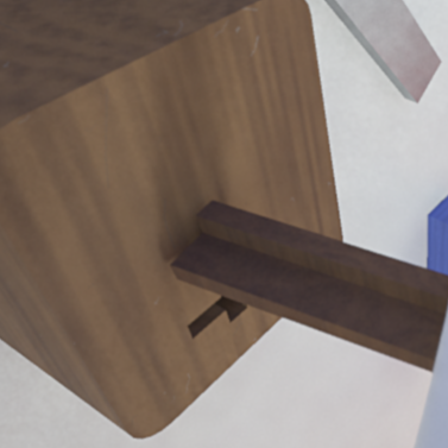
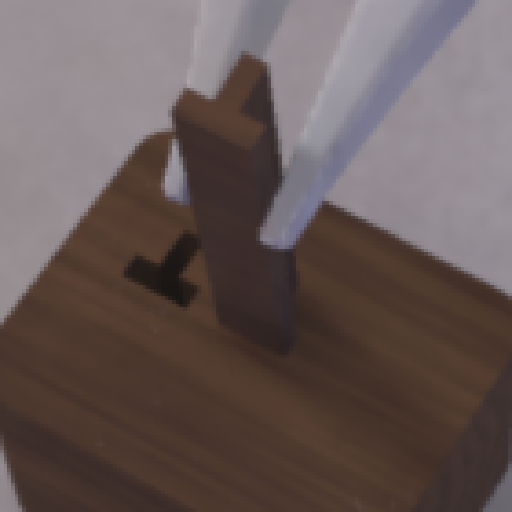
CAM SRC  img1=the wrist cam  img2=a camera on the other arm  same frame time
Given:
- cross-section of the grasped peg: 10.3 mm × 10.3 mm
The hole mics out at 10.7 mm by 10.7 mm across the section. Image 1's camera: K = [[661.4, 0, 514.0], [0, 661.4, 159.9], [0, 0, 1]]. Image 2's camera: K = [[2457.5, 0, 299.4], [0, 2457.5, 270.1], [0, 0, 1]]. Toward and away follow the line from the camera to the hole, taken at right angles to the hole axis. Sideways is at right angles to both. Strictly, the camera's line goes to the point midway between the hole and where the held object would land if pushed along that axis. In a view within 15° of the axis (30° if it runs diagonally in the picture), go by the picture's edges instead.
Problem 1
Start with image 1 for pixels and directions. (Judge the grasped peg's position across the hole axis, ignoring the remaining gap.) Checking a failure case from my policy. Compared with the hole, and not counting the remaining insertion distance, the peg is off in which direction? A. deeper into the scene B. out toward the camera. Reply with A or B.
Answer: B

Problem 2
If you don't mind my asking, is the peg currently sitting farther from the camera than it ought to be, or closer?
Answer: closer

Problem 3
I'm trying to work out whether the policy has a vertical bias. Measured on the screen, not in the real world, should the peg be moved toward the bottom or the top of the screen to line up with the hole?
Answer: Bottom

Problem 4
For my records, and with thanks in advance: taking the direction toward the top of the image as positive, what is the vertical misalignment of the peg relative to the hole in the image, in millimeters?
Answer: +6.5 mm

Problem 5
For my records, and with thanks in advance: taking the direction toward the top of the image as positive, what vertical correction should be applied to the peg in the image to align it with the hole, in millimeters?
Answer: -6.5 mm

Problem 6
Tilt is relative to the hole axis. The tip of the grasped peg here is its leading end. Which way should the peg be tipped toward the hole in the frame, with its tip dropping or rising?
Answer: rising
